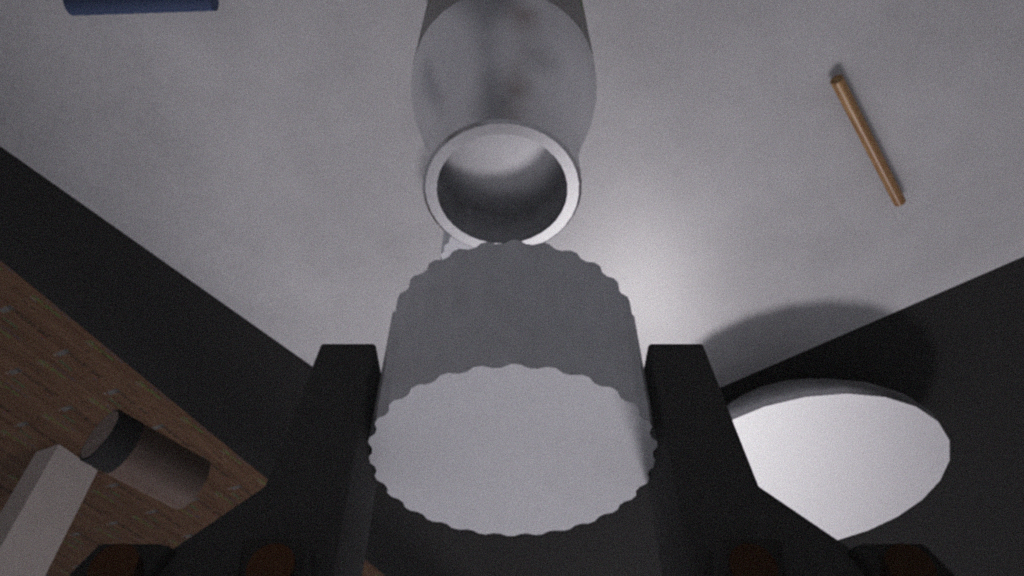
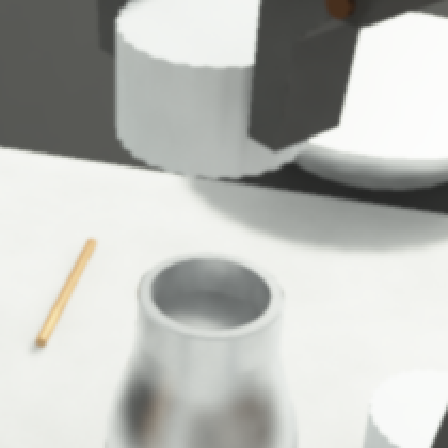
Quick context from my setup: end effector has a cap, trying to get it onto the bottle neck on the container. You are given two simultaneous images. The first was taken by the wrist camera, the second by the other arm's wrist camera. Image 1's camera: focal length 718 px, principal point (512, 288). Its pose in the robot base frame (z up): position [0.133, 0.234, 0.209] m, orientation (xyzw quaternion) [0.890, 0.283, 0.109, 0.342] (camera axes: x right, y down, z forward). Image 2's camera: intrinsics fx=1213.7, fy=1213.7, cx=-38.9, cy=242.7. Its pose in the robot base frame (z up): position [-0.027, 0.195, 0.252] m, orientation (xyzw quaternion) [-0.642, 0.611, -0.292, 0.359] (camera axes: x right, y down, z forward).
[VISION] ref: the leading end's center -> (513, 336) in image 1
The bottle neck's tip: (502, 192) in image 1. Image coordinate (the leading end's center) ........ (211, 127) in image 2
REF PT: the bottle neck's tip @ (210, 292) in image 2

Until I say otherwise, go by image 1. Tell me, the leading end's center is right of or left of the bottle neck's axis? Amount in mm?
2 mm right
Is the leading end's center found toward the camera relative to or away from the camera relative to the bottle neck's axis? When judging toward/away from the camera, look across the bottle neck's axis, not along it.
toward
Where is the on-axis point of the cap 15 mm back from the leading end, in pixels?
(512, 416)
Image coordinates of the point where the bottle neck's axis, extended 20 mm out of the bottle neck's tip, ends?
(501, 259)
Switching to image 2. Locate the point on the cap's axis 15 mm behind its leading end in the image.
(215, 56)
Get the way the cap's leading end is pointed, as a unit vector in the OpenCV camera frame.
[0.07, 0.81, 0.58]
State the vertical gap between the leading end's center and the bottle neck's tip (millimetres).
39
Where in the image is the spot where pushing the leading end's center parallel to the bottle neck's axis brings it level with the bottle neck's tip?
(201, 288)
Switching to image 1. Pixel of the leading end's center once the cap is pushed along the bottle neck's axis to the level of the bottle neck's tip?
(512, 189)
